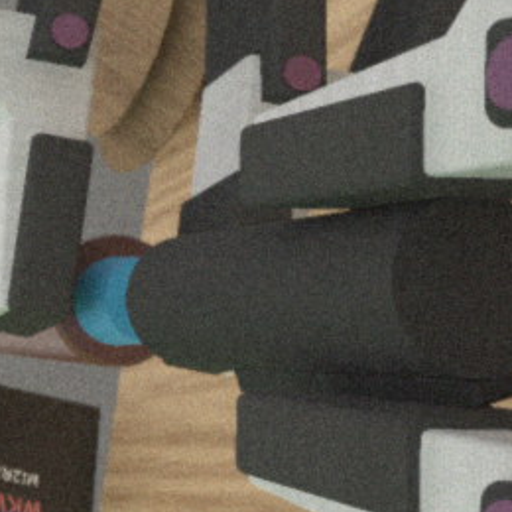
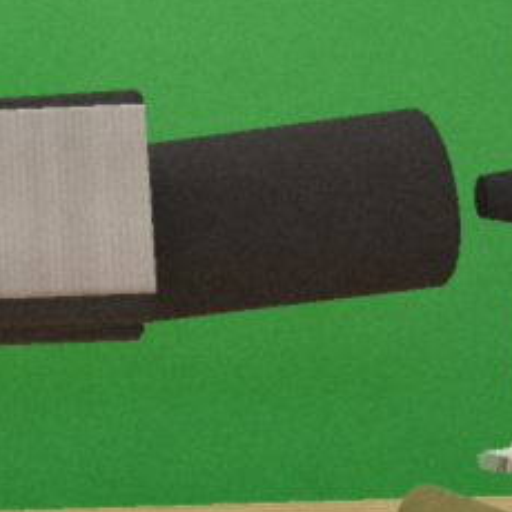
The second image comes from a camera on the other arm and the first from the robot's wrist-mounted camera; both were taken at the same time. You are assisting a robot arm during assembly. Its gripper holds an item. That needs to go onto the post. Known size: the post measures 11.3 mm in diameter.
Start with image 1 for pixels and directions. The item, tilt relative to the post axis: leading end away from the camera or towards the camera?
towards

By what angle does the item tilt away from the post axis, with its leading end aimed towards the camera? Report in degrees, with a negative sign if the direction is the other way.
7

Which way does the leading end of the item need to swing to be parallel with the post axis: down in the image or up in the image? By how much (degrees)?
up, 1°

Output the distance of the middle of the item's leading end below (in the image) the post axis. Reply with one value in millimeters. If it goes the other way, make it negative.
0.1

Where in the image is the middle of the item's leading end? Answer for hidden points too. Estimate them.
[185, 300]

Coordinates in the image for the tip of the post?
[171, 299]

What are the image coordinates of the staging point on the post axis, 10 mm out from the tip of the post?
[212, 298]

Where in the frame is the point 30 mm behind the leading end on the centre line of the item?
[388, 290]

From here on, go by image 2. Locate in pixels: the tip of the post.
[480, 196]

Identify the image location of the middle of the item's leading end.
[428, 196]

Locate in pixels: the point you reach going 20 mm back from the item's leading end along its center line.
[173, 229]

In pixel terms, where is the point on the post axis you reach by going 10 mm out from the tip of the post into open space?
[348, 198]

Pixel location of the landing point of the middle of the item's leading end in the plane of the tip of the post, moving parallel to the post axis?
[480, 196]

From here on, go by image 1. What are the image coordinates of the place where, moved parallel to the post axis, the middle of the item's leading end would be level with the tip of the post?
[170, 301]

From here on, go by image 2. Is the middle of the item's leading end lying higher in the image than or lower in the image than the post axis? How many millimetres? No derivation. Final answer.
higher, 0.1 mm
